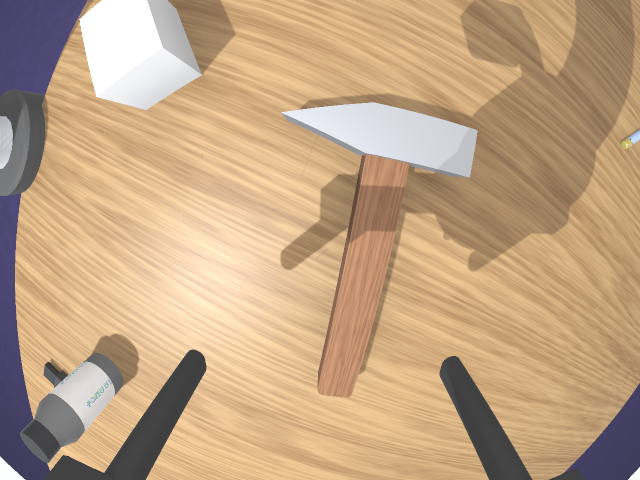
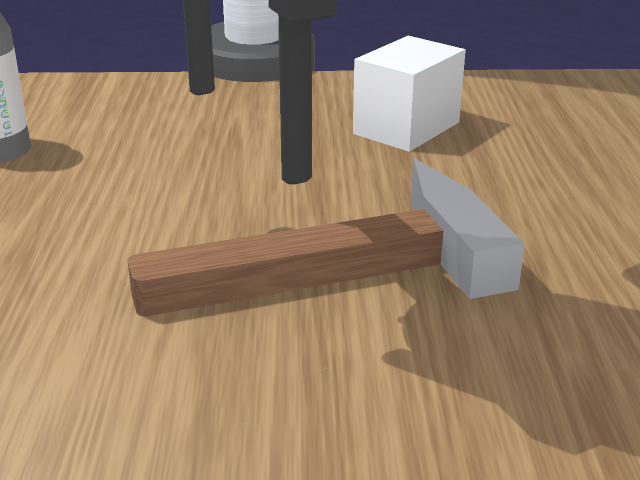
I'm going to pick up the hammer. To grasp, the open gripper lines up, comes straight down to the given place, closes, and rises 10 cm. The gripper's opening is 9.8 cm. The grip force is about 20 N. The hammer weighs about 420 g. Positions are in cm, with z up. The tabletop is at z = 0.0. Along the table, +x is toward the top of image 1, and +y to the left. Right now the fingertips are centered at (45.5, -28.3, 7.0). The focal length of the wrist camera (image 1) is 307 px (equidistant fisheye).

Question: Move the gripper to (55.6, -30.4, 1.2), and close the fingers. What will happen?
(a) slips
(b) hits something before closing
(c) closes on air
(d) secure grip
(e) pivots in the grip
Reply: b
